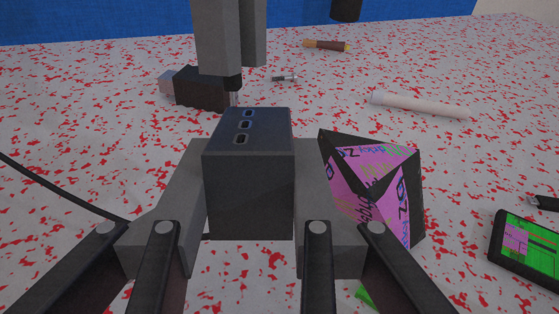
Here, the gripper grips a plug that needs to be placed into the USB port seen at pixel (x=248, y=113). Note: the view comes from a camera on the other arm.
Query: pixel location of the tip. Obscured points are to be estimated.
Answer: (234, 104)
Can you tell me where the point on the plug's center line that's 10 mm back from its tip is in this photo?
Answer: (233, 82)
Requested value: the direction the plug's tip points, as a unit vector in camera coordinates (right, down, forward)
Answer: [0.01, 0.92, 0.39]
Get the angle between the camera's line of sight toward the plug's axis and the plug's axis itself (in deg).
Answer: 77°
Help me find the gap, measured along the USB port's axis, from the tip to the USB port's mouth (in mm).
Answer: 1.6 mm
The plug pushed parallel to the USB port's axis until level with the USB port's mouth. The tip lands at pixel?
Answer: (234, 108)
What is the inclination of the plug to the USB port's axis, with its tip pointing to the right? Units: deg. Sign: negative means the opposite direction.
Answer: 0
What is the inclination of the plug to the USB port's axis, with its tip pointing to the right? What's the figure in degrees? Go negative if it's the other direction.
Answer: 0
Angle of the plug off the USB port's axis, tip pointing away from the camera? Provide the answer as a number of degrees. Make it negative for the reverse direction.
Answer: -2
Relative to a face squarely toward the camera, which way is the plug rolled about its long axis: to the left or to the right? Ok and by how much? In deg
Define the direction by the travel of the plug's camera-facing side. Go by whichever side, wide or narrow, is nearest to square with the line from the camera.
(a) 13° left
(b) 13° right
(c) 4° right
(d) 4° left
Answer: a
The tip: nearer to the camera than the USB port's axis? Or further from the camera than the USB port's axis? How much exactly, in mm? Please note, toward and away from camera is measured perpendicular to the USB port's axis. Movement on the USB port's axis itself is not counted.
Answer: further, 8.4 mm
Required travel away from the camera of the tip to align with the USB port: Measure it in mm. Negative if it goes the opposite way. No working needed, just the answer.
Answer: -8.4
